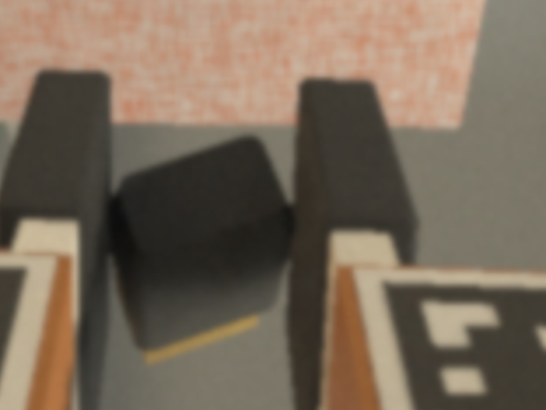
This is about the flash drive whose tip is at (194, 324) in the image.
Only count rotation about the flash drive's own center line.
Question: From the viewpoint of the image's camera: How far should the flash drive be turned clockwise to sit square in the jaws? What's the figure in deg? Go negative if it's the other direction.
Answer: 21
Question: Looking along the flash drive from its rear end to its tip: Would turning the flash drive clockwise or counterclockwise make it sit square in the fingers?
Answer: Clockwise
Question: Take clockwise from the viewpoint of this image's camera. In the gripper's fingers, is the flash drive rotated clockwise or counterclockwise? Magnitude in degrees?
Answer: 21° counterclockwise
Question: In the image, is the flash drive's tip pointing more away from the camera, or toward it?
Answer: Away
